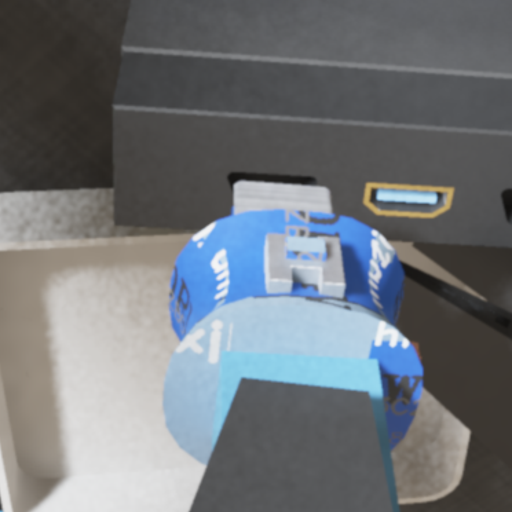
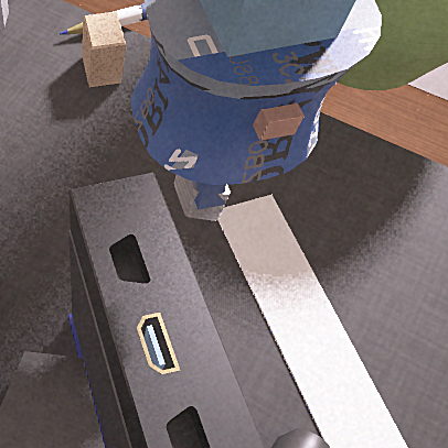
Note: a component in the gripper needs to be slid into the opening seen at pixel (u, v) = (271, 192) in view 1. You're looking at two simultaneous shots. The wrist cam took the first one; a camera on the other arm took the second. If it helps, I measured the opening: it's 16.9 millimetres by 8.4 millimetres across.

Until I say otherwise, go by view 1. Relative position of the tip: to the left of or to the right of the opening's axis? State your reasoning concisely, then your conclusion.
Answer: Tip at (280, 201), opening at (271, 192)
Gap along the axis ≈ 22.2 mm
Pushed straight in, it lands at (278, 129)
Its miss has a component of 8.7 px to the right
Scale that way ≈ 5.43 px/mm
Offset = 8.7 / 5.43 = 1.6 mm
Answer: right
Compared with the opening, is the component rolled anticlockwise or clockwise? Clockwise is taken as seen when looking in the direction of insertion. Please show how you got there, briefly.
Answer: Across its tip, its midline runs from (236, 197) to (323, 204)
Matched to the opening, that would run from (236, 199) to (324, 203)
So it's rolled about 2° clockwise
Answer: clockwise
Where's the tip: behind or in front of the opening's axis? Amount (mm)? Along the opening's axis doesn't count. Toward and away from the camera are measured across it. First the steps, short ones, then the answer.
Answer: View 1: tip at (280, 201), opening at (271, 192)
View 2: tip at (193, 197), opening at (128, 260)
Let g be the gap along the axis, d the offset away from view 1's camera, and s the offset to the right in view 1
s ≈ 1.6 mm
In view 1 it looks 1.4 mm out along the axis: 0.57 g + 0.82 d - 0.01 s = 1.4
In view 2 it looks 16.7 mm out along the axis: 0.56 g - 0.4 d - 0.73 s = 16.7
Solving: g = 22.1 mm, d = -13.7 mm
Answer: in front, 13.7 mm
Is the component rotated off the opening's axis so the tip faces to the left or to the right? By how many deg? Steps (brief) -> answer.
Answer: Tip at (280, 201)
30 mm back along its center line: (288, 324)
If it were straight, that would be at (283, 322)
The difference has a component of 4.7 px to the right
At about 6.97 px/mm, that's 4.7 / 6.97 = 0.7 mm
Its rear end leans asin(0.7 / 30) = 1° that way, so its tip points to the left
Answer: left, 1°
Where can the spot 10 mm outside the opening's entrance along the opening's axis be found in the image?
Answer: (271, 224)
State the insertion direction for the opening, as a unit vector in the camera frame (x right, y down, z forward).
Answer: [-0.04, -0.61, 0.79]
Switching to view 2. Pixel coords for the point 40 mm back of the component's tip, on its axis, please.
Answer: (247, 33)
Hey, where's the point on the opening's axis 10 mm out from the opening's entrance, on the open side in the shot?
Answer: (131, 238)
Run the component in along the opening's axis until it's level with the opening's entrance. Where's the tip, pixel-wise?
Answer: (176, 251)
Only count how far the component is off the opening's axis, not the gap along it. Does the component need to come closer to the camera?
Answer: Yes.
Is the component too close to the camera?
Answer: No.
